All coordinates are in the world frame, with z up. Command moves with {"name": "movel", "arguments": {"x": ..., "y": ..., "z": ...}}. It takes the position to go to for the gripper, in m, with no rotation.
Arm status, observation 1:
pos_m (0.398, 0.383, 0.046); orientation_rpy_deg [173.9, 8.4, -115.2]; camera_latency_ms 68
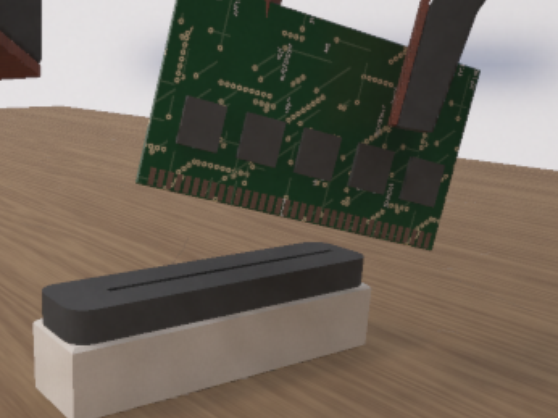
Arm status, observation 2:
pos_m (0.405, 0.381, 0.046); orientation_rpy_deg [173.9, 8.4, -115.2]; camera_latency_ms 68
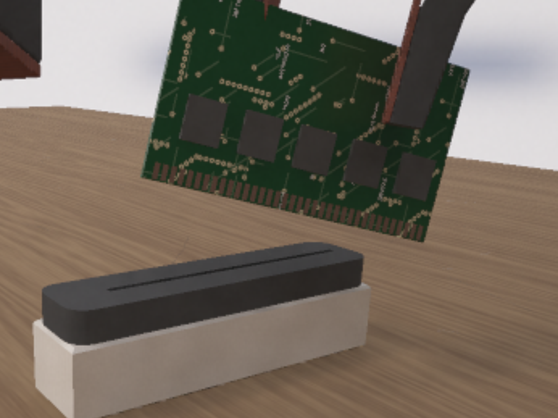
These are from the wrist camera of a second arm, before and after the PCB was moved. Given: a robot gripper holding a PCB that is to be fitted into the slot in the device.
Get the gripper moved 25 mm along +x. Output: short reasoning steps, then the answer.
Now at (0.405, 0.381, 0.046)
Move by (0.025, 0.000, 0.000)
x: 0.405 + 0.025 = 0.430
y: 0.381 + 0.000 = 0.381
z: 0.046 + 0.000 = 0.046
Answer: {"name": "movel", "arguments": {"x": 0.430, "y": 0.381, "z": 0.046}}

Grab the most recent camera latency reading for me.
68 ms
